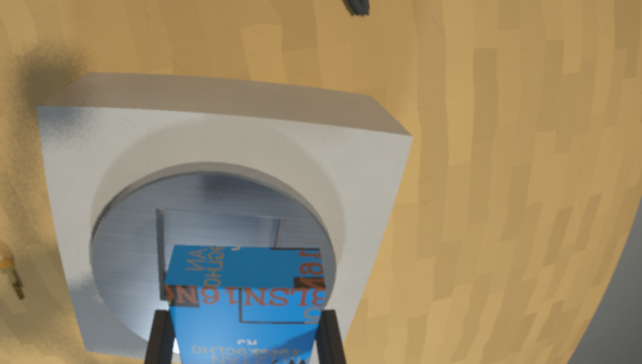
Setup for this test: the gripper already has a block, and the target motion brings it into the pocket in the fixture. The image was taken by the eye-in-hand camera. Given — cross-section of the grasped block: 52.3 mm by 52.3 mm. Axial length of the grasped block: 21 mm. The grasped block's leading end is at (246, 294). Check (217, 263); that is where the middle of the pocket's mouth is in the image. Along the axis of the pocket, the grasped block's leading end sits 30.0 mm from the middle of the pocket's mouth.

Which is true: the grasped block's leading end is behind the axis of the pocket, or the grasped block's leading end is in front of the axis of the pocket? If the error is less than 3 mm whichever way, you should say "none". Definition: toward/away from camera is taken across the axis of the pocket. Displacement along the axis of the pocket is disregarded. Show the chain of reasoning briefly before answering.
Leading end at (246, 294), pocket at (217, 263)
Gap along the axis ≈ 30.0 mm
Pushed straight in, it lands at (246, 248)
Its miss has a component of 16.0 px toward the viewer
Scale that way ≈ 1.66 px/mm
Offset = 16.0 / 1.66 = 9.6 mm
Answer: in front

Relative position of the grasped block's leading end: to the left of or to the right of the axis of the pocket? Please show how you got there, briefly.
Leading end at (246, 294), pocket at (217, 263)
Gap along the axis ≈ 30.0 mm
Pushed straight in, it lands at (246, 248)
Its miss has a component of 28.3 px to the right
Scale that way ≈ 2.14 px/mm
Offset = 28.3 / 2.14 = 13.2 mm
Answer: right

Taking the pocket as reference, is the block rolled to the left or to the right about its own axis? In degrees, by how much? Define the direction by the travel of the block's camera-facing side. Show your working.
Across its leading end, its midline runs from (183, 291) to (309, 294)
Matched to the pocket, that would run from (183, 287) to (309, 298)
So it's rolled about 5° to the left
Answer: left, 5°

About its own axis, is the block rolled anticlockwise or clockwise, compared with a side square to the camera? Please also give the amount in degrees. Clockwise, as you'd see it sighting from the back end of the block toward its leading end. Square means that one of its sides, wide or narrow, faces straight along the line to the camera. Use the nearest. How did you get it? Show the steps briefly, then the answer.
Across its leading end, its midline runs from (183, 291) to (309, 294)
Square to the camera, that would run from (183, 290) to (309, 296)
So it's rolled about 2° anticlockwise
Answer: anticlockwise, 2°

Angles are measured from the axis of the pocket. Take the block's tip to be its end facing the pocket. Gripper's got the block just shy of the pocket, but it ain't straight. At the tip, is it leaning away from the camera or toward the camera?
Toward

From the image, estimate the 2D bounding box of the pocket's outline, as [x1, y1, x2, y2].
[160, 211, 281, 306]

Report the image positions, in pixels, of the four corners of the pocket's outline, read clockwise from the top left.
(160, 211), (281, 221), (265, 306), (163, 298)

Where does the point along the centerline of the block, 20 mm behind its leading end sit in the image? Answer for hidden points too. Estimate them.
(244, 334)

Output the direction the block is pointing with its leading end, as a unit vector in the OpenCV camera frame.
[0.04, -0.57, 0.82]

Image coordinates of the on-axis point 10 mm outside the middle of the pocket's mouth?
(216, 277)
